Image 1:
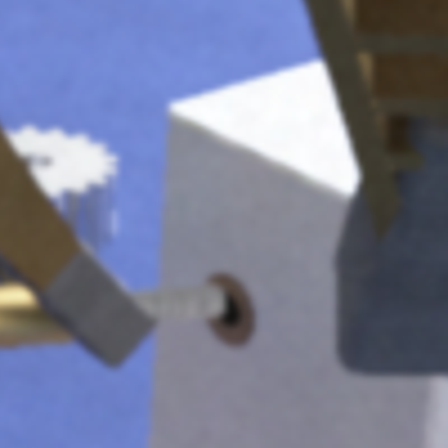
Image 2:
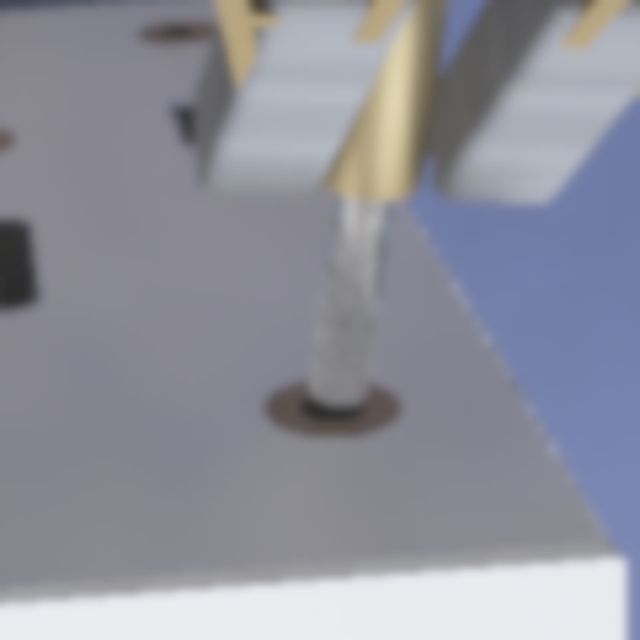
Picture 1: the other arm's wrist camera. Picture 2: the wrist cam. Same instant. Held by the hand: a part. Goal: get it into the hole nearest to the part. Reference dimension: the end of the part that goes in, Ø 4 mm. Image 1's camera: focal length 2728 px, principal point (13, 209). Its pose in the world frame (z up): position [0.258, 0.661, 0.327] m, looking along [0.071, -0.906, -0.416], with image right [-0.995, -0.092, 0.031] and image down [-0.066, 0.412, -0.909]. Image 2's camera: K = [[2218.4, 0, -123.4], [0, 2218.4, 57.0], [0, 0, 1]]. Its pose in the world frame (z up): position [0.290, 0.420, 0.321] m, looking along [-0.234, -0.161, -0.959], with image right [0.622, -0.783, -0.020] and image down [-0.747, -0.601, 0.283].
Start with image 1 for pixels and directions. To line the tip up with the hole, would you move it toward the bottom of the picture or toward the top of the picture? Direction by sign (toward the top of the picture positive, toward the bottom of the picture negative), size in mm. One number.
-1.5
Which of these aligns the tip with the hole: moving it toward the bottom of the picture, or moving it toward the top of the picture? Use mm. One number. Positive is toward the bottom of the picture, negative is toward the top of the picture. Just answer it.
1.5
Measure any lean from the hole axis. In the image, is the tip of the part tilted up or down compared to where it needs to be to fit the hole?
down
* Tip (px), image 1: (218, 300)
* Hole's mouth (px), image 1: (228, 309)
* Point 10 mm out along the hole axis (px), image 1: (168, 331)
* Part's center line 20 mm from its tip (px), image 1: (86, 310)
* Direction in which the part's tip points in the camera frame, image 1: [0.83, -0.05, 0.55]
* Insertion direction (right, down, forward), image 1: [0.78, -0.24, 0.58]
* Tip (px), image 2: (336, 396)
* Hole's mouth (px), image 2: (331, 407)
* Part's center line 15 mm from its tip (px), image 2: (362, 212)
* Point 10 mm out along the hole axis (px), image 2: (326, 278)
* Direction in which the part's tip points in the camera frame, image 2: [-0.02, 0.90, 0.43]
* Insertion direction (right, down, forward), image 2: [0.10, 0.96, 0.28]
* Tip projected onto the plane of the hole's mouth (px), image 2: (337, 418)
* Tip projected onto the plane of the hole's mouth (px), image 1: (228, 296)
